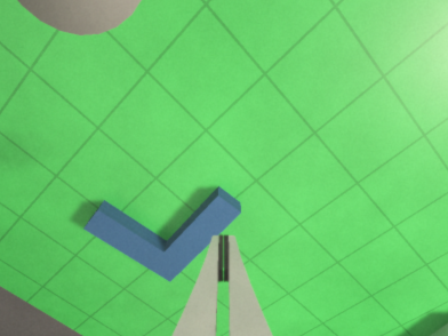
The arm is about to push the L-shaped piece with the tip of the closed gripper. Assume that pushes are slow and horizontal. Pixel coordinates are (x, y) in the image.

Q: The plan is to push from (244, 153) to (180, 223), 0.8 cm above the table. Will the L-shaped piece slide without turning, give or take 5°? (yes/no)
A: yes
